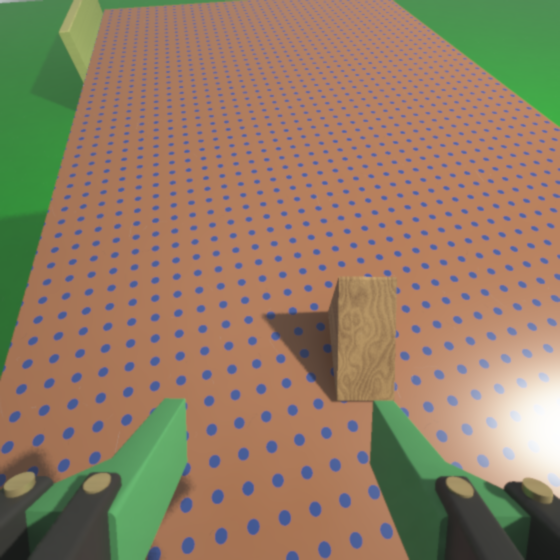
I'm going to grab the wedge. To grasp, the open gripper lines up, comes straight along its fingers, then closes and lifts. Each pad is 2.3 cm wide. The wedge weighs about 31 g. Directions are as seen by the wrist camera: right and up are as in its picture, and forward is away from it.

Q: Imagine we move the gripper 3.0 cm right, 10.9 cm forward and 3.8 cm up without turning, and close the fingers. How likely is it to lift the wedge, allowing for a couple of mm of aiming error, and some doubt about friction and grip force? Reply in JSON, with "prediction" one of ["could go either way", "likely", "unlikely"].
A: {"prediction": "unlikely"}
